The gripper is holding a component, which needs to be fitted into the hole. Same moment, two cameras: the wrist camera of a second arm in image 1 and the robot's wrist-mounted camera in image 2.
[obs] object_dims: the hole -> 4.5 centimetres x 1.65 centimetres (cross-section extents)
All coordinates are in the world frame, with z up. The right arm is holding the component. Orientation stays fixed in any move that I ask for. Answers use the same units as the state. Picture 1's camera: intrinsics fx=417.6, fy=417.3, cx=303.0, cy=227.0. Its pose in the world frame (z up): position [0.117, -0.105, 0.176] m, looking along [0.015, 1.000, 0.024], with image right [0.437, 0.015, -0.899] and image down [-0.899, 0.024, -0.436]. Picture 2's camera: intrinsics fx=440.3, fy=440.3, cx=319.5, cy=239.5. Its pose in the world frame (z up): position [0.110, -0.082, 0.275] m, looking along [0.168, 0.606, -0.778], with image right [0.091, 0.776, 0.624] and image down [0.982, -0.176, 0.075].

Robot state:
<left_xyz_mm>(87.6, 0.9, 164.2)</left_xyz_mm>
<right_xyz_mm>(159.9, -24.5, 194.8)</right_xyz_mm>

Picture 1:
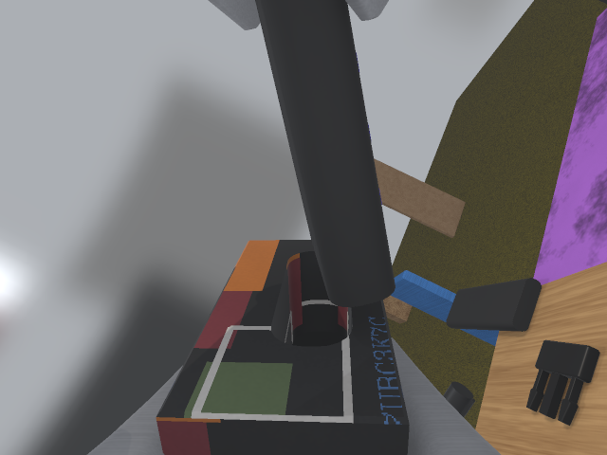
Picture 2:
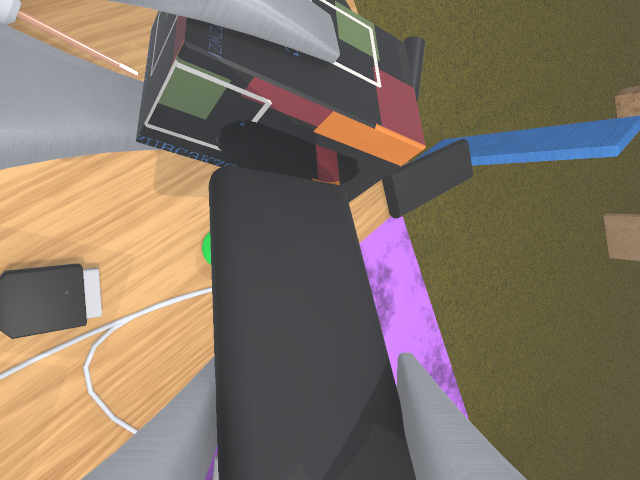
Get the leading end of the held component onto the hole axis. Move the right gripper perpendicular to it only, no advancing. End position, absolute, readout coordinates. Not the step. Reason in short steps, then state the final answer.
Now at (159.9, -24.5, 194.8)
Move by (-3.3, 0.4, 6.7)
x: 159.9 - 3.3 = 156.6
y: -24.5 + 0.4 = -24.1
z: 194.8 + 6.7 = 201.5
So: (156.6, -24.1, 201.5)
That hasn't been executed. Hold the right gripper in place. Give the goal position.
(159.9, -24.5, 194.8)
